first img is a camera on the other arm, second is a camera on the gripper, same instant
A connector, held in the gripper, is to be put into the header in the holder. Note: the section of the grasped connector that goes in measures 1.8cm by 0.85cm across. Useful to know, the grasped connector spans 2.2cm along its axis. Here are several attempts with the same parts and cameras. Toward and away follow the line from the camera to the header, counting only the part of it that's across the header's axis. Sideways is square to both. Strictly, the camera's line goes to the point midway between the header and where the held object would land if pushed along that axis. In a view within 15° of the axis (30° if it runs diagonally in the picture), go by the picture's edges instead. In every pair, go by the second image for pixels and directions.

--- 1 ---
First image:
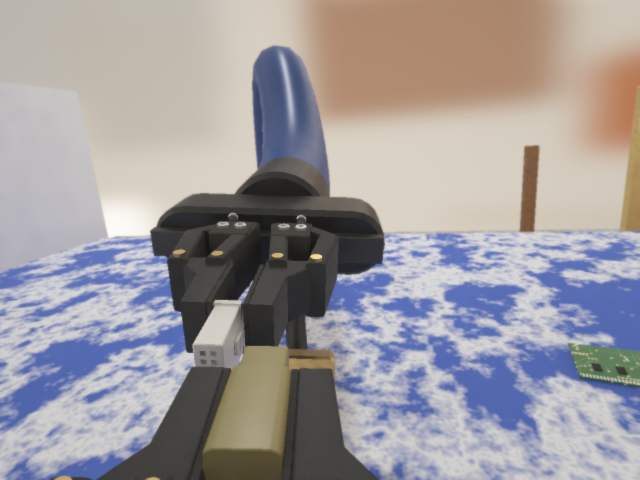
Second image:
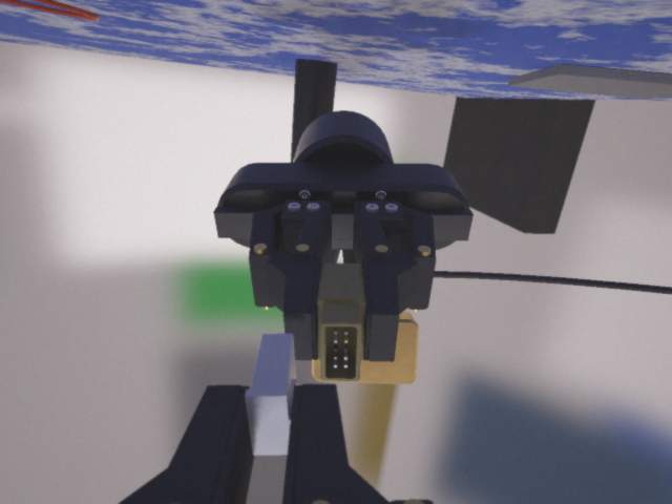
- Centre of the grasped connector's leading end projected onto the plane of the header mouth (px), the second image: (281, 351)
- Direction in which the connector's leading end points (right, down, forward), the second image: [-0.02, -0.46, 0.89]

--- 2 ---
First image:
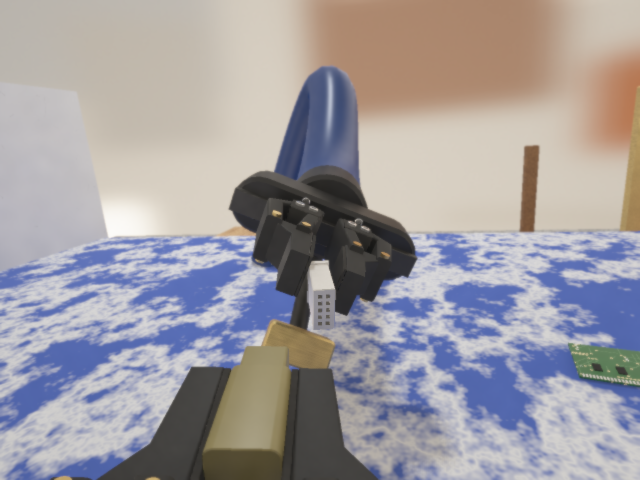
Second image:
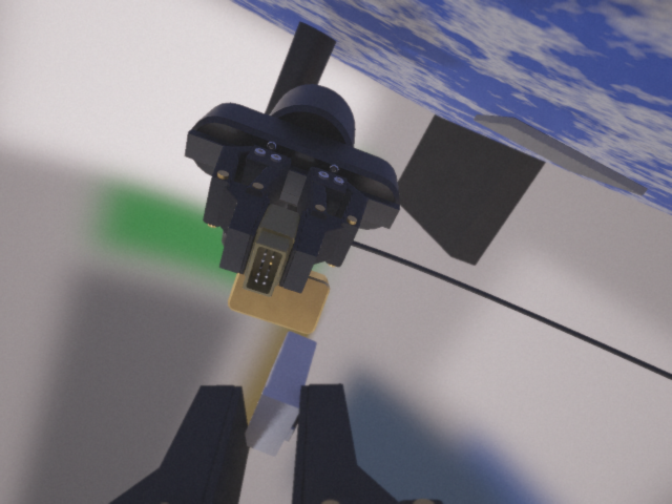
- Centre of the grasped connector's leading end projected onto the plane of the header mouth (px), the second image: (305, 280)
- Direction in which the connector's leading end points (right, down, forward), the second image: [0.15, -0.48, 0.87]

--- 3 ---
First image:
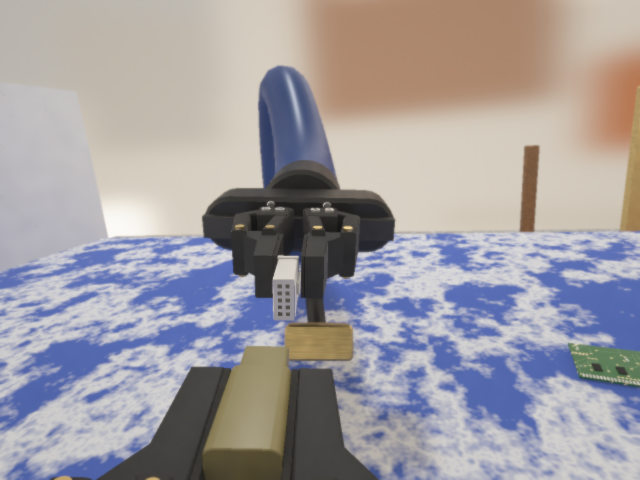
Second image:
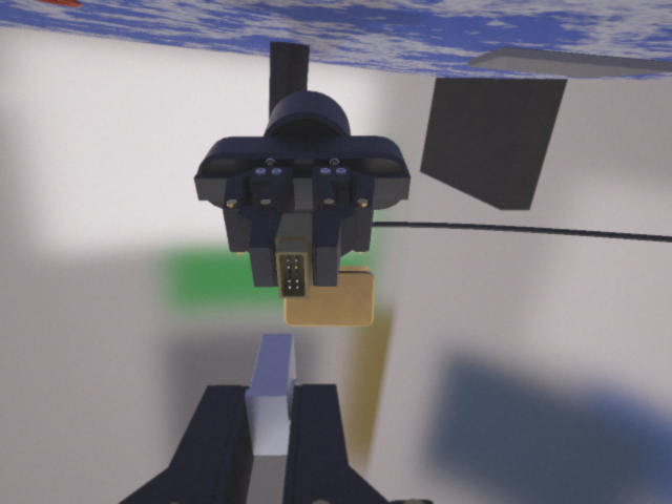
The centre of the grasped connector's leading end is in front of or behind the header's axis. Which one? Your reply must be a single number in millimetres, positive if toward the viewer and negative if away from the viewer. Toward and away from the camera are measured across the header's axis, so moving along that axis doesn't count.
0.0
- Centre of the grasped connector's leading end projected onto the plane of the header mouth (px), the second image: (292, 276)
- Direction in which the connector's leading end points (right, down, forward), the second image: [-0.02, -0.46, 0.89]

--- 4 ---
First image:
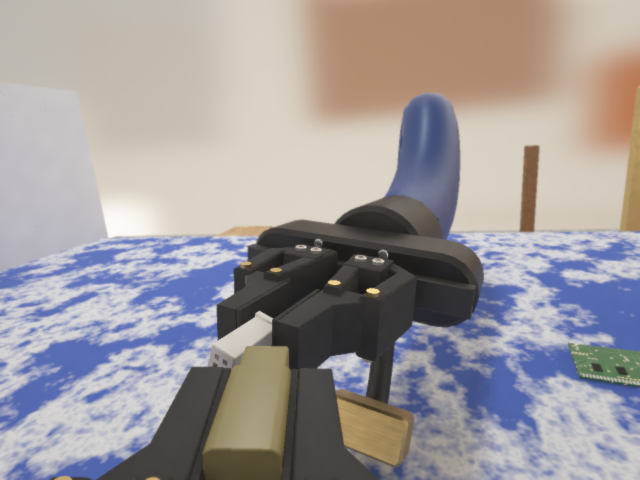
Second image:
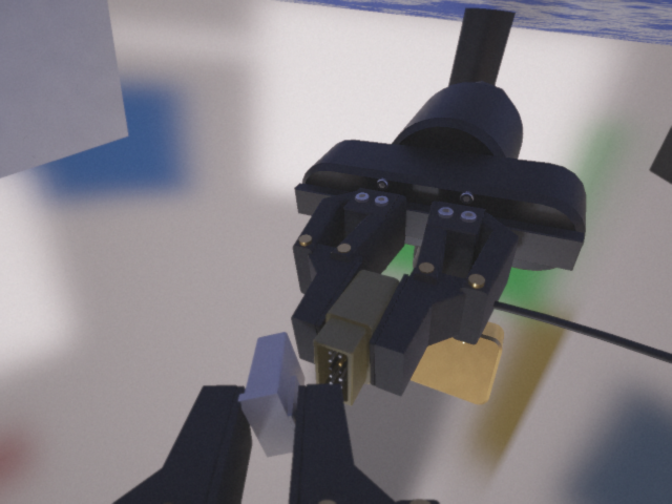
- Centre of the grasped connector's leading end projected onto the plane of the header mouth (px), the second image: (286, 352)
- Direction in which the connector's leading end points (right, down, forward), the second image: [-0.02, -0.46, 0.89]

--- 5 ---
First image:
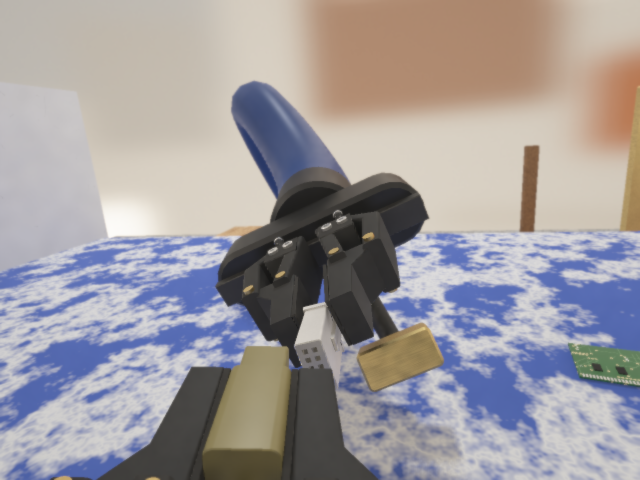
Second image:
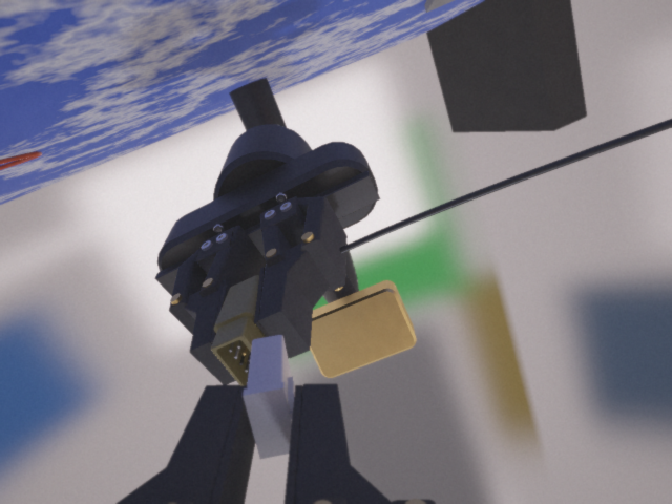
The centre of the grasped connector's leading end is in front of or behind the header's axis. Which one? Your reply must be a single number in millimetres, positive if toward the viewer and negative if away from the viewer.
10.8
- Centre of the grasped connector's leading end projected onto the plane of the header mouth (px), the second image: (276, 343)
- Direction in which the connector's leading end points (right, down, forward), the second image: [-0.13, -0.37, 0.92]
